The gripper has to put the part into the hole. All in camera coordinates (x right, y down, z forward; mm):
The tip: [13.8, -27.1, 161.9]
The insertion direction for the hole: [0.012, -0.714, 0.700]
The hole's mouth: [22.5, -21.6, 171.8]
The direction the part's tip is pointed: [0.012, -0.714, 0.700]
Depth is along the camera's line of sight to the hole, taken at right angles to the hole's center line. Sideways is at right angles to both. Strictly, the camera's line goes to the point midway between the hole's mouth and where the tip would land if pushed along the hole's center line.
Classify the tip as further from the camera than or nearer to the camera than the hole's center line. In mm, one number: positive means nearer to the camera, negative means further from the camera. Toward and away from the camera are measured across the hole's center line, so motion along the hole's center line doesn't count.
12
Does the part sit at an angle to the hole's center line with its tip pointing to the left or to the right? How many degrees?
0°
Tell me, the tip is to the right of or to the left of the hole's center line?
left
